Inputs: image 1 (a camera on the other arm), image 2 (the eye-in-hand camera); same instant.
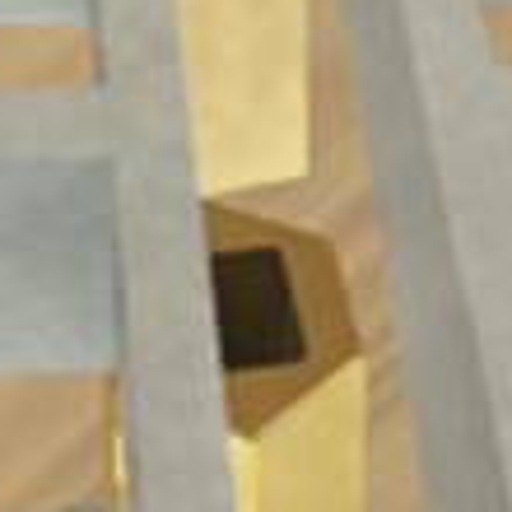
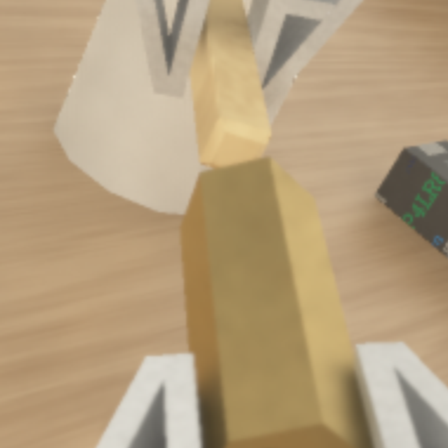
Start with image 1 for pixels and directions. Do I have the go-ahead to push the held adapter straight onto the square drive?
Not yet. Twist the held adapter 4 degrees clockwise, as seen from its rear end. Then slide it straight on.
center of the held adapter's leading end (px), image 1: (227, 310)
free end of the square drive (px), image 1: (222, 148)
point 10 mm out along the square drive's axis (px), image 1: (224, 290)
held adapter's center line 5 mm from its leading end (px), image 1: (228, 376)
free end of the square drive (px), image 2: (236, 153)
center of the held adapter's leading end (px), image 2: (246, 211)
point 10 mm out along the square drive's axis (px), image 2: (244, 203)
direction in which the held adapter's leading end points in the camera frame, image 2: [-0.02, -0.59, 0.81]
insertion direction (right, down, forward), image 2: [-0.02, -0.59, 0.80]
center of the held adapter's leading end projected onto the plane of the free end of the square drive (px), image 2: (236, 153)
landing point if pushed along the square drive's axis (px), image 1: (224, 148)
